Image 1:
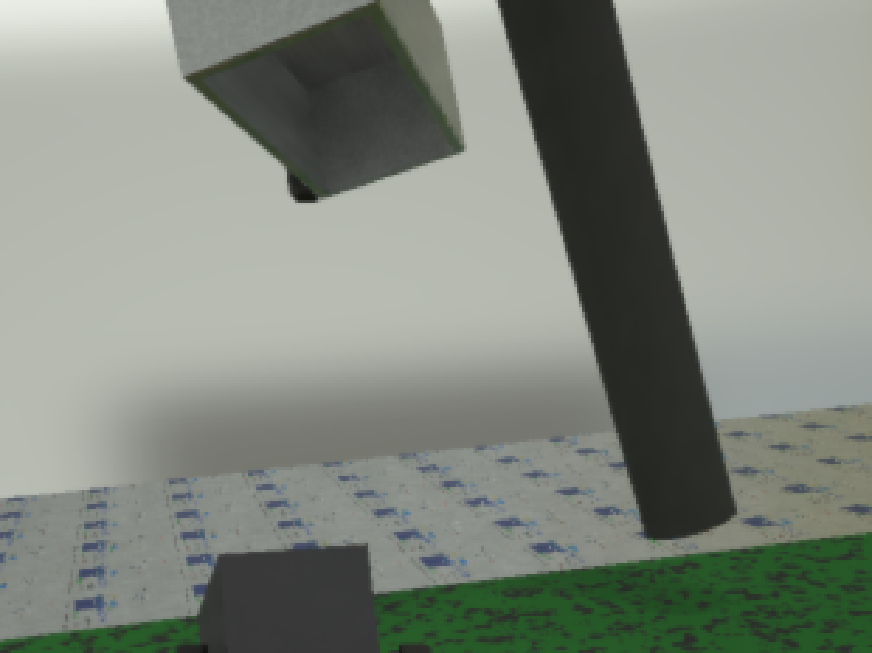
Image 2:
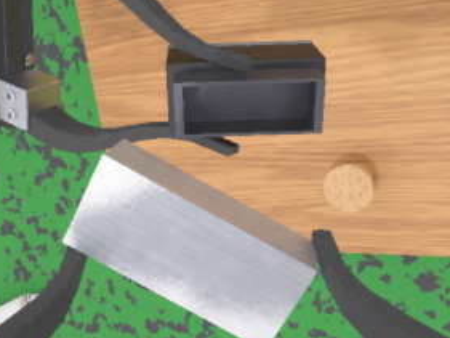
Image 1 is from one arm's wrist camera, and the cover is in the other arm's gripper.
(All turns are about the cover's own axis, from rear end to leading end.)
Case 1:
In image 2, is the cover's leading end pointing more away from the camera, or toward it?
away
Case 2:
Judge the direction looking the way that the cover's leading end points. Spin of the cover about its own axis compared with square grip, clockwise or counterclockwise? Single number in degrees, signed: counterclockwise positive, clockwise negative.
-29
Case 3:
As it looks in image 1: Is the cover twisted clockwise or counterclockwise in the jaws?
counterclockwise
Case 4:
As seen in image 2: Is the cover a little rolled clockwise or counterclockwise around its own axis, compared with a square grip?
clockwise
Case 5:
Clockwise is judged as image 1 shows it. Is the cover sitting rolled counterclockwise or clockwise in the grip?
counterclockwise
